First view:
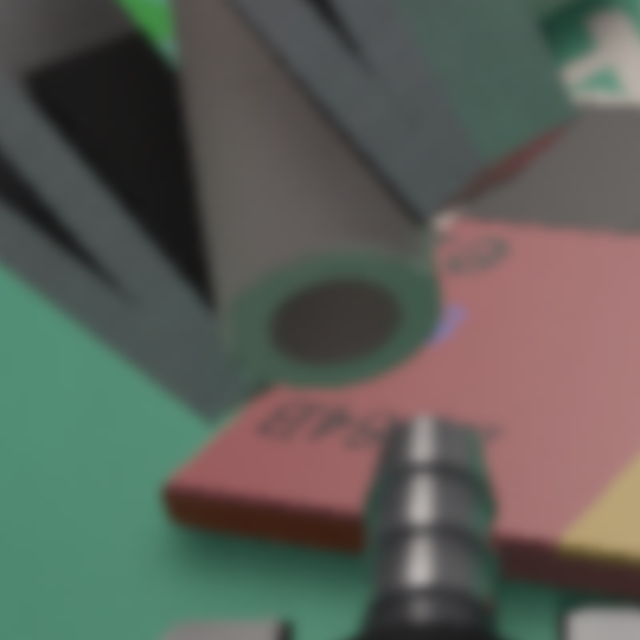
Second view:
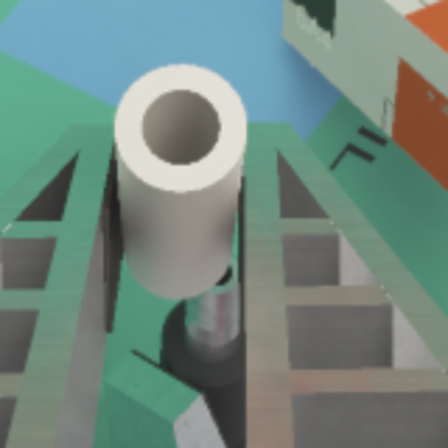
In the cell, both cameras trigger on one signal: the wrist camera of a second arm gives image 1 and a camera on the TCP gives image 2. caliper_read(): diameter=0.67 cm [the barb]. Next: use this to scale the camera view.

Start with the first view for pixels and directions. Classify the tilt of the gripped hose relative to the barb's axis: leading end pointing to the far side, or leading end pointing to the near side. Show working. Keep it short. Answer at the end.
Leading end at [335, 323]
10 mm back along its center line: [307, 179]
If it were straight, that would be at [340, 194]
The difference has a component of 16.5 px to the near side
At about 13.91 px/mm, that's 16.5 / 13.91 = 1.2 mm
Its tail end leans asin(1.2 / 10) = 7° that way, so its leading end points to the far side
So: Far side

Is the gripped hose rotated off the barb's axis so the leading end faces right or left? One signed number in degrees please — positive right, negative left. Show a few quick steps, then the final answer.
Leading end at [335, 323]
10 mm back along its center line: [307, 179]
If it were straight, that would be at [340, 194]
The difference has a component of 33.1 px left
At about 18.6 px/mm, that's 33.1 / 18.6 = 1.8 mm
Its tail end leans asin(1.8 / 10) = 10° that way, so its leading end points right
So: +10

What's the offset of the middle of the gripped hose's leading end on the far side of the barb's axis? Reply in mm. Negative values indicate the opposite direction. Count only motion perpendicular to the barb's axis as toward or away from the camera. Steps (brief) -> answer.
The first view: leading end at [335, 323], barb at [431, 453]
The second view: leading end at [178, 244], barb at [217, 272]
Let g be the gap along the axis, d the offset away from the first view's camera, and s the offset to the right in the first view
s ≈ -5.1 mm
In the first view it looks 6.6 mm out along the axis: 0.71 g - 0.7 d - 0.01 s = 6.6
In the second view it looks 2.5 mm out along the axis: 0.46 g + 0.49 d + 0.74 s = 2.5
Solving: g = 11.3 mm, d = 2.2 mm
So: +2.2
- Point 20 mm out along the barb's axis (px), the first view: [435, 183]
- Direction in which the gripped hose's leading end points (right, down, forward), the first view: [0.18, 0.69, -0.70]
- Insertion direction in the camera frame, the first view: [0.00, 0.60, -0.80]
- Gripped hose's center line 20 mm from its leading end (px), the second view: [179, 185]
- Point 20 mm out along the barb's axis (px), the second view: [226, 180]
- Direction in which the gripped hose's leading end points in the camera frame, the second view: [-0.04, 0.51, 0.86]
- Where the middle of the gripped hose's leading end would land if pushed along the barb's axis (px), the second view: [175, 293]
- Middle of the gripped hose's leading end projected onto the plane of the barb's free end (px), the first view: [328, 480]
